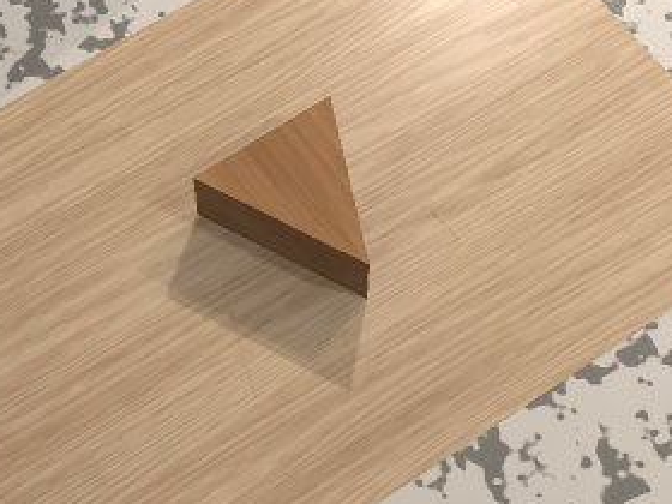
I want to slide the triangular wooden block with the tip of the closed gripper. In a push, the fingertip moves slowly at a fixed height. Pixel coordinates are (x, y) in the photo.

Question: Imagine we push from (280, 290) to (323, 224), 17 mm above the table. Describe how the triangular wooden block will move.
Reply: It slides, and turns counterclockwise by about 25° (seen from above).
